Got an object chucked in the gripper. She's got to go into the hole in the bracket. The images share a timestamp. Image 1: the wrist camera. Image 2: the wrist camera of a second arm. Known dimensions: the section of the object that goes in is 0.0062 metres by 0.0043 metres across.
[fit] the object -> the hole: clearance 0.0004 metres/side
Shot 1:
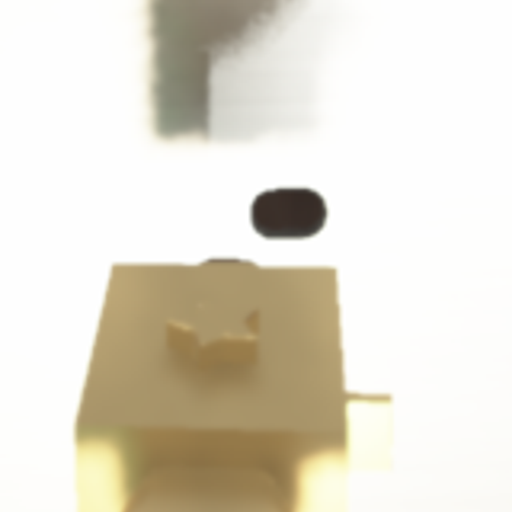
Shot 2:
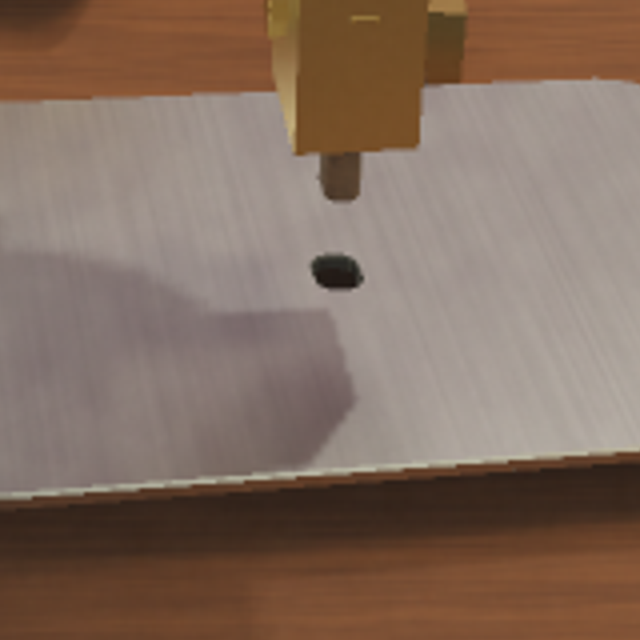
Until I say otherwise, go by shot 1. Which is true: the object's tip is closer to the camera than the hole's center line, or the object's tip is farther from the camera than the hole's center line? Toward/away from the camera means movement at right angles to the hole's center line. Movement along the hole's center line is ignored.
closer
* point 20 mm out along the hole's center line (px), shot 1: x=302, y=319
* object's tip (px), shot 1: x=228, y=277
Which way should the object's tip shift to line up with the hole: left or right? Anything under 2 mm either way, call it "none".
right
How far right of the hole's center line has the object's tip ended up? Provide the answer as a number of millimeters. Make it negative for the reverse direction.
-6.0
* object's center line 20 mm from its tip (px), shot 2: x=346, y=35
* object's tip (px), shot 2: x=339, y=186
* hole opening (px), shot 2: x=336, y=272
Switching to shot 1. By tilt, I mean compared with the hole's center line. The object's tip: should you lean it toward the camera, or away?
toward
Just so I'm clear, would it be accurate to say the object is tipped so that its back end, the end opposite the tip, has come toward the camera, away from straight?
Yes
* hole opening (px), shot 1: x=288, y=213
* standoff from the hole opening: 15.6 mm
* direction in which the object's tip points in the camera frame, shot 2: [-0.06, 0.79, 0.61]
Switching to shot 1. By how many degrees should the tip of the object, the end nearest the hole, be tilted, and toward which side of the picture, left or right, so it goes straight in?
3° to the left
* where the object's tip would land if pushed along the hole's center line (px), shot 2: x=331, y=301
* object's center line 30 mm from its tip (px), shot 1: x=213, y=478
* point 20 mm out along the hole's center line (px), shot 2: x=346, y=125
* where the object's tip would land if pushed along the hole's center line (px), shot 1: x=224, y=199
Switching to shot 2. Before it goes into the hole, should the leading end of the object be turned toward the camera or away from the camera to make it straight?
toward
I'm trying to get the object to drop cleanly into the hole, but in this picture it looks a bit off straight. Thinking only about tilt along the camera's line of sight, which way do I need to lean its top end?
Away from the camera
